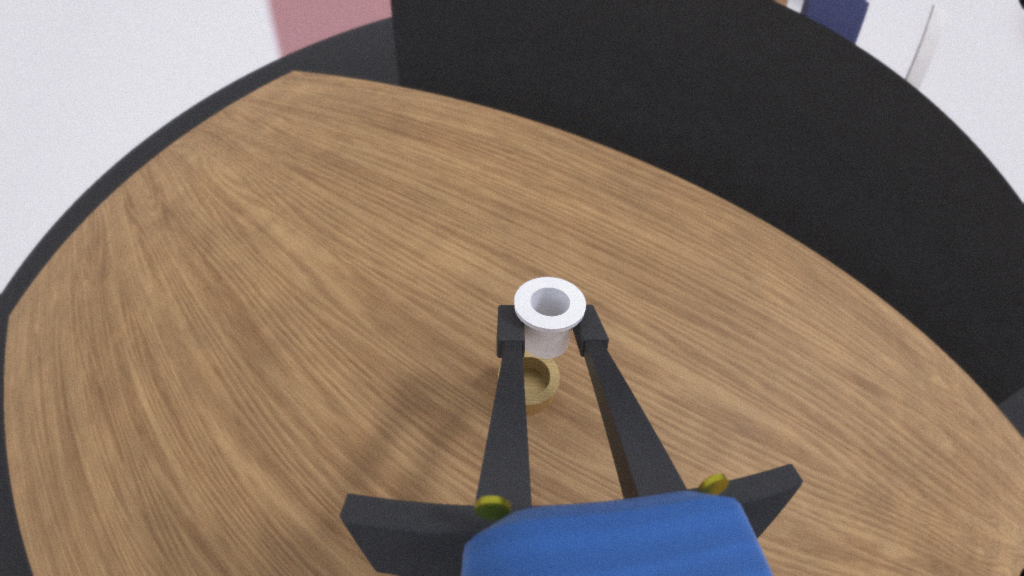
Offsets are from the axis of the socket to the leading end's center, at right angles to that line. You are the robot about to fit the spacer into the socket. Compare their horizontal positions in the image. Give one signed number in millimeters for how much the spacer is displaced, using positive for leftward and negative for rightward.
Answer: -3.3 mm
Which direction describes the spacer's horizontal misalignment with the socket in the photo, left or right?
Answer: Right
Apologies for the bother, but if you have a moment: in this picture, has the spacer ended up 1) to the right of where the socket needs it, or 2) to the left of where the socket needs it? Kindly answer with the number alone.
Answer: 1
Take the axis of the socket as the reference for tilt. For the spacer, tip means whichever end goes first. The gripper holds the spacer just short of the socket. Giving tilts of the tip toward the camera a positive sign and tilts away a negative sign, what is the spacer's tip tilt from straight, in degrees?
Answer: +8°
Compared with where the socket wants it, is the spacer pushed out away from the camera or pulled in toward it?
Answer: Pushed out
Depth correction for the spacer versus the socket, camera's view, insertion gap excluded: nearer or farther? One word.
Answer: nearer
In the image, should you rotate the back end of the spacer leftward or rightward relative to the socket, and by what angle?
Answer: Rightward, 4°
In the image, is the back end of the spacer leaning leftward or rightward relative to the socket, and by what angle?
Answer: Leftward, 4°
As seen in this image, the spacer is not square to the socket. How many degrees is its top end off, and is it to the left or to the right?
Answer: 4 degrees, to the left
